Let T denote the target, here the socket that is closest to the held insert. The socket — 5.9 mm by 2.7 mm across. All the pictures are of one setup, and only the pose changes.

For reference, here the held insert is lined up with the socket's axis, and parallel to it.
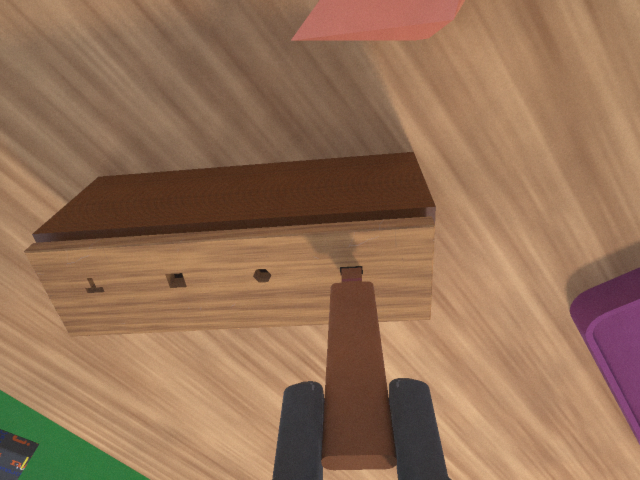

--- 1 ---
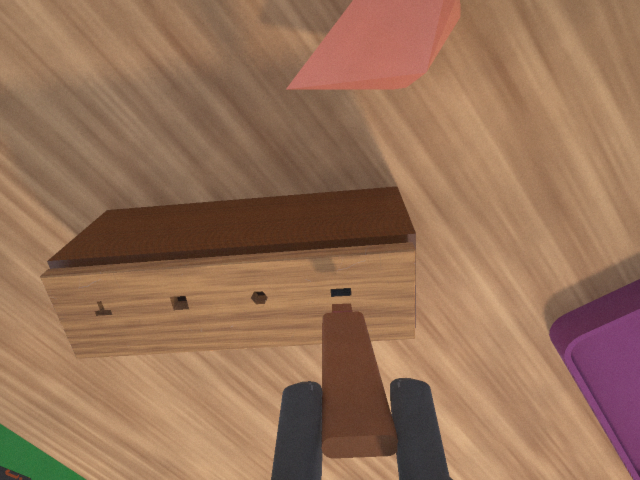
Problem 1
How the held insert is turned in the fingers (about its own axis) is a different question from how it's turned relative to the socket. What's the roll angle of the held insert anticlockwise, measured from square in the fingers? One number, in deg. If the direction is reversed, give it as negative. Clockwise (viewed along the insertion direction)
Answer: -2
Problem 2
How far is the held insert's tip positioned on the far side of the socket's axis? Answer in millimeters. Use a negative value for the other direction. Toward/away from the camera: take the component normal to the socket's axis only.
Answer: -0.1
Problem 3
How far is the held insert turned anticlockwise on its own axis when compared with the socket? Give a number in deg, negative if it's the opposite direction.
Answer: -3

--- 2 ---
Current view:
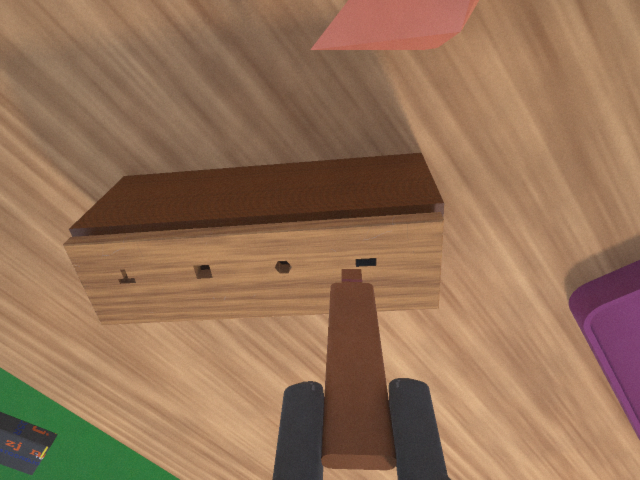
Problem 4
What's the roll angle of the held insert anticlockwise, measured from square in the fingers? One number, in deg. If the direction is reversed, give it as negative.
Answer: -5
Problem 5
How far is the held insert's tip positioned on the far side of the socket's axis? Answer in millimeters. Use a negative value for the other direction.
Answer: -3.7
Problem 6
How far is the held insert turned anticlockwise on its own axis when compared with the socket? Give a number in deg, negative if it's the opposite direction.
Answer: -5

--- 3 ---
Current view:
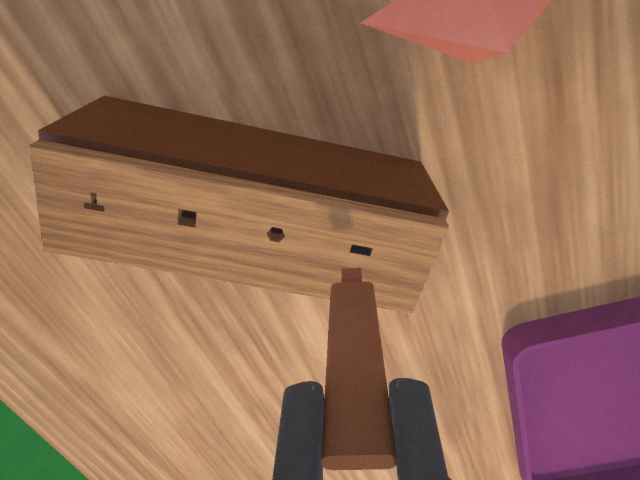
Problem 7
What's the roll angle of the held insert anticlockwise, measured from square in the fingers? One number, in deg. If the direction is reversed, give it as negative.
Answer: 0
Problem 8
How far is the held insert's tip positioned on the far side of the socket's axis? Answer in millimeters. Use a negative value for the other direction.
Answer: 0.9
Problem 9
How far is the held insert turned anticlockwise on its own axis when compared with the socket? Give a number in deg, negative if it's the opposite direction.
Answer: 18
